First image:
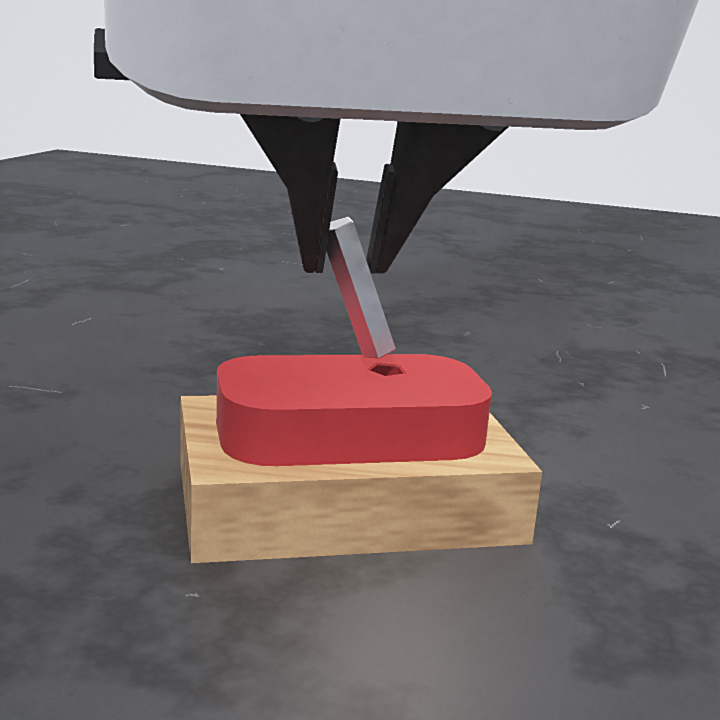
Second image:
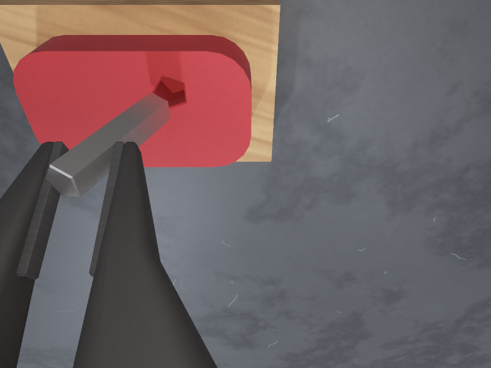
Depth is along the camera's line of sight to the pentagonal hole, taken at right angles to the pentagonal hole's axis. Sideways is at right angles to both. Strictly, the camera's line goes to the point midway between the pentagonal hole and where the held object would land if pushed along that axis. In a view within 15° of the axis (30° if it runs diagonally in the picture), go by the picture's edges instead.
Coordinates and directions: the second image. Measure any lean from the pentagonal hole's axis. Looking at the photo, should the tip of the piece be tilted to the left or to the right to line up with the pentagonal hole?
To the left.
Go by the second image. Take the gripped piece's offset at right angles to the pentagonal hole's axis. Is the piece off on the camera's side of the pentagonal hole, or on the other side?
the other side
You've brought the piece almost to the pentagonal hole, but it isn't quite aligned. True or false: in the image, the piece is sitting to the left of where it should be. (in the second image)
True
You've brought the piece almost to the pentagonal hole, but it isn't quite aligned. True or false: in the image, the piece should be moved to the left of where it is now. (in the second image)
False
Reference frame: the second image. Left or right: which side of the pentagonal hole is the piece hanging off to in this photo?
left
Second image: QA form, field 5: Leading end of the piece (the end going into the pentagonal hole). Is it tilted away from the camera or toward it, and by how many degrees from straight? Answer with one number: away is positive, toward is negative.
-11°
